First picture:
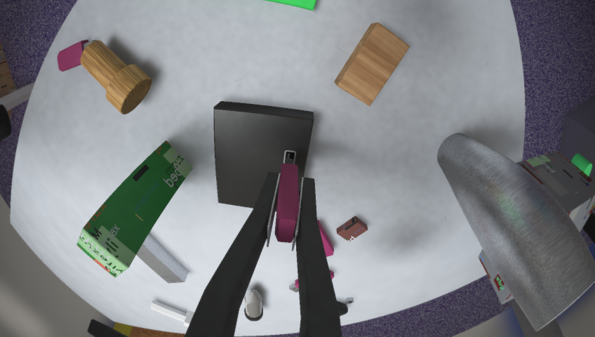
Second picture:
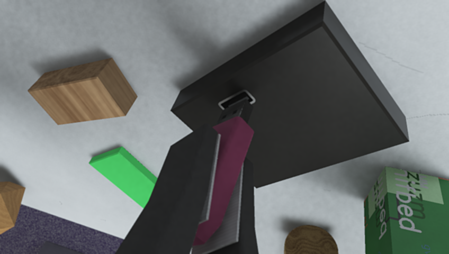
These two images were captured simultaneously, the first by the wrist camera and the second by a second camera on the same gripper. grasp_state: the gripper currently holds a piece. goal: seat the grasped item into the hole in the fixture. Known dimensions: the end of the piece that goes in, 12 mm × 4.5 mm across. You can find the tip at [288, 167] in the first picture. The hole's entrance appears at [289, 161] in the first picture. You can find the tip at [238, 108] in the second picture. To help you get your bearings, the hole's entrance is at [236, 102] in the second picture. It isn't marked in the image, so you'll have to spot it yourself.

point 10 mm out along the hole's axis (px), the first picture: [288, 169]
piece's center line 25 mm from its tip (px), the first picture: [287, 191]
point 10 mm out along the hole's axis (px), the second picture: [230, 120]
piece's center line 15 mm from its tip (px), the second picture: [225, 137]
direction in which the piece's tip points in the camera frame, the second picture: [0.30, -0.69, 0.66]
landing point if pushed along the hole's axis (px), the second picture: [240, 100]
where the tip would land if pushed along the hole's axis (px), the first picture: [288, 163]

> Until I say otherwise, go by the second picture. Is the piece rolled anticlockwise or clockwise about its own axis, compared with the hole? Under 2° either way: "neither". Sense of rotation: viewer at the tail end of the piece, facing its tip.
neither

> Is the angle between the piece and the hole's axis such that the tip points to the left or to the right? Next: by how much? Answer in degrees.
right, 4°

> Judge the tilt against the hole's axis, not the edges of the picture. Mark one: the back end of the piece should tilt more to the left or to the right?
right

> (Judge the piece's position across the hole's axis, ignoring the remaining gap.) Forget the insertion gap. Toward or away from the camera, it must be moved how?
Away from the camera

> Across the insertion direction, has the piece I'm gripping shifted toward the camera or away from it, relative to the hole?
It has shifted toward the camera.

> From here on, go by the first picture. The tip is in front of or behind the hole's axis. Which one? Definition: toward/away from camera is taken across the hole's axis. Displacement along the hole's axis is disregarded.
behind

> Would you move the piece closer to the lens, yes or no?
Yes
